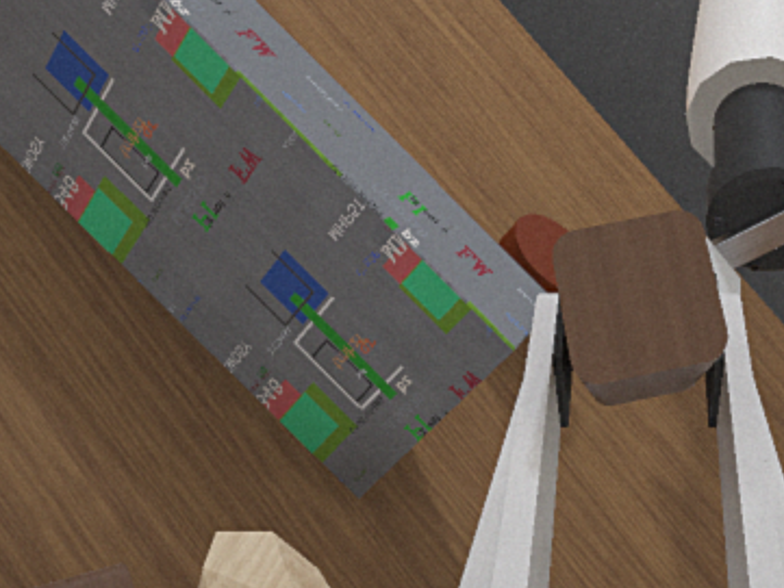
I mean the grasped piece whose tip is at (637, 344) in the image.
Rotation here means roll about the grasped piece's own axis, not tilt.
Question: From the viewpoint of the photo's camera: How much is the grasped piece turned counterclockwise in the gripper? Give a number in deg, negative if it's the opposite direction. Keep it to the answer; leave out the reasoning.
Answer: 11.6
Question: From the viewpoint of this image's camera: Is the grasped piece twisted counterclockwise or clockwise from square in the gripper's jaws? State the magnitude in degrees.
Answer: 11.6° counterclockwise
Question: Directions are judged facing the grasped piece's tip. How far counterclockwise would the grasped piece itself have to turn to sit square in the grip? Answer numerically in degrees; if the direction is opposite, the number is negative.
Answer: 11.6
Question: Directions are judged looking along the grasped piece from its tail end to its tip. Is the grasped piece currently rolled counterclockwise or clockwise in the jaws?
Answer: counterclockwise
